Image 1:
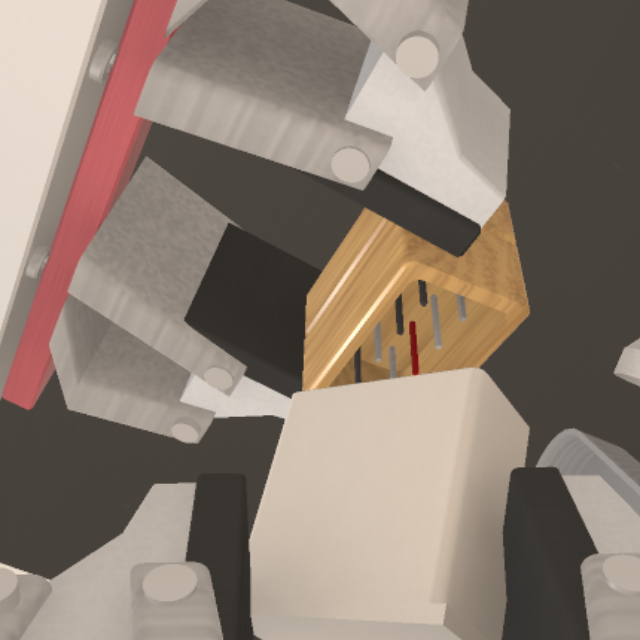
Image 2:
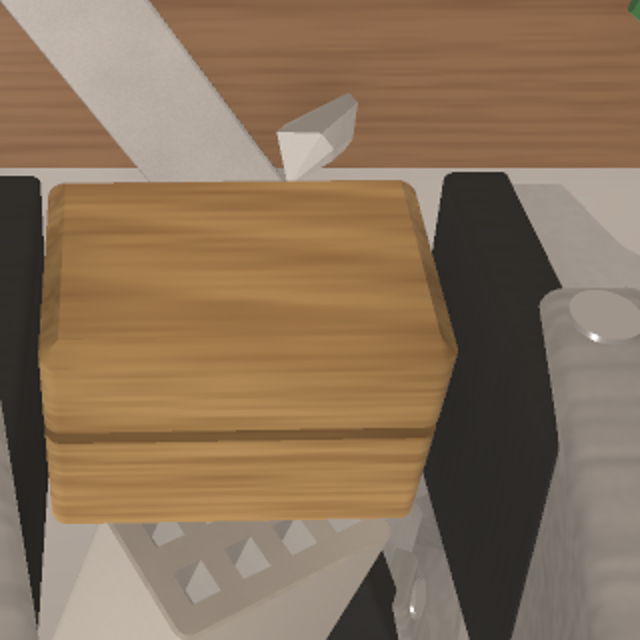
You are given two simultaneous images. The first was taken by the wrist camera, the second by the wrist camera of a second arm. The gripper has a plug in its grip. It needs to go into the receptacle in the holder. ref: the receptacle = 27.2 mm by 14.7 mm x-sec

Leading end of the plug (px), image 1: (407, 410)
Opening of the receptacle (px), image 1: (408, 361)
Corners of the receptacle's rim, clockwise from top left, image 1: (413, 276), (513, 316), (404, 432), (316, 402)
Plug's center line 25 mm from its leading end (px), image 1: (364, 604)
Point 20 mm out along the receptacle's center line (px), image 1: (416, 483)
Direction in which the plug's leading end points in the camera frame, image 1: [0.25, -0.83, 0.50]
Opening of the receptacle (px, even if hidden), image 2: (226, 426)
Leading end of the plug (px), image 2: (252, 519)
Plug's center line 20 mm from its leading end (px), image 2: (193, 634)
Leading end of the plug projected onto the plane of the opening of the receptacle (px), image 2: (261, 452)
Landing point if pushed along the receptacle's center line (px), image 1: (402, 342)
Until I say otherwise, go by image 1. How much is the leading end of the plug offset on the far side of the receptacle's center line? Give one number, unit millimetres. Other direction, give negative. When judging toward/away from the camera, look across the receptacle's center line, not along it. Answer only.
-4.0
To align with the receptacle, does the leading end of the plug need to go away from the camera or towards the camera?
Away
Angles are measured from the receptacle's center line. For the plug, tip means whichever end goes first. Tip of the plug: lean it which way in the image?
Left
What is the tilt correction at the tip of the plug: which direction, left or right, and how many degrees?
Left, 14°
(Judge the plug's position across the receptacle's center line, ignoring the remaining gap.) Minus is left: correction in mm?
0.6 mm
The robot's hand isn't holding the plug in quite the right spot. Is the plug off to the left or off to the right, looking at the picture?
It's off to the left.
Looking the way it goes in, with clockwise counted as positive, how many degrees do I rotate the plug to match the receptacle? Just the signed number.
-31
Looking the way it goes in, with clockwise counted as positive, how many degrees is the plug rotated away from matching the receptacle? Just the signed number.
+31
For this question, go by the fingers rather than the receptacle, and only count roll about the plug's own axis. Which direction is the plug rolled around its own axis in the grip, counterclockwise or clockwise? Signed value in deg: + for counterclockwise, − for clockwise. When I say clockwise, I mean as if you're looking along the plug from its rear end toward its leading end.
35
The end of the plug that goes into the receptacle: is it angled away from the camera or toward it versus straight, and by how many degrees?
Toward the camera, 9°
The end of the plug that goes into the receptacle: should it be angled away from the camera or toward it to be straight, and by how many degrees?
Away from the camera, 9°
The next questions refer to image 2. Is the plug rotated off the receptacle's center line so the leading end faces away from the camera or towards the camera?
Away
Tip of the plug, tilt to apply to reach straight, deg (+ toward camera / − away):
9°
